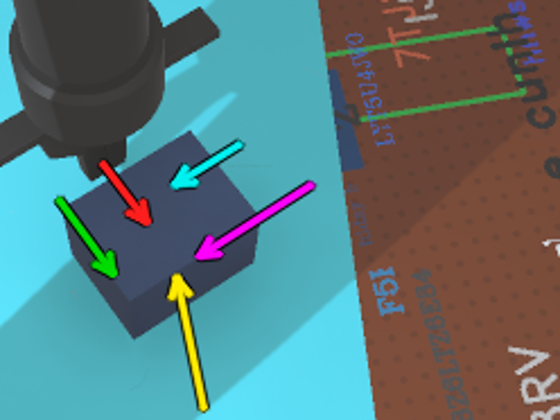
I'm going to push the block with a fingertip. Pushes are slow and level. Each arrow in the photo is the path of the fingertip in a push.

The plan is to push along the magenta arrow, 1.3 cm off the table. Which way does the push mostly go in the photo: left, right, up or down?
left

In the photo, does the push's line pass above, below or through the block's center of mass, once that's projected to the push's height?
Below it

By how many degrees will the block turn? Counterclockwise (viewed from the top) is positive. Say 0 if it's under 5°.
-22
